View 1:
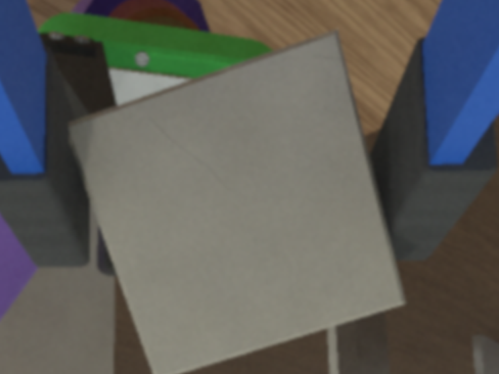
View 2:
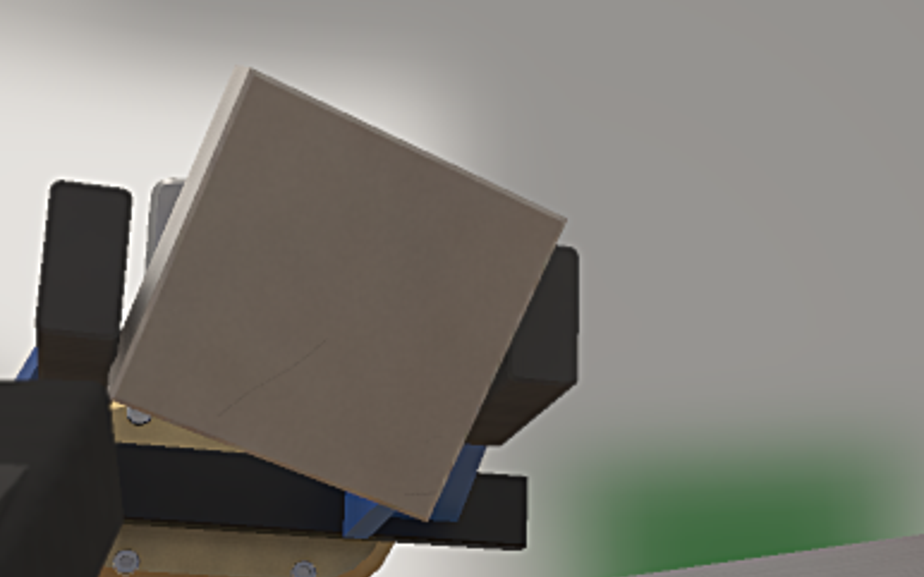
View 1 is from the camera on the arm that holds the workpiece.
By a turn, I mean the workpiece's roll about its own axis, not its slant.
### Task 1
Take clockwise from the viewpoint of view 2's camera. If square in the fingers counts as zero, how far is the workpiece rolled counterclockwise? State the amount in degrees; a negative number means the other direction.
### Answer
-17

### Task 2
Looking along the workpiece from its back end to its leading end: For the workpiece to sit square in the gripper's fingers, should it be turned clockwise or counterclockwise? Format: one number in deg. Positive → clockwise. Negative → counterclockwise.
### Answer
17

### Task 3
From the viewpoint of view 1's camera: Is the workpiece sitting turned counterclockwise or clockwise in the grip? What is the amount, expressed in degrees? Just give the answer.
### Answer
counterclockwise, 17°

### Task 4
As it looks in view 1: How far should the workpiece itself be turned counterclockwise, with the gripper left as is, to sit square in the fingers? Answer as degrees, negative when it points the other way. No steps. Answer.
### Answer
-17
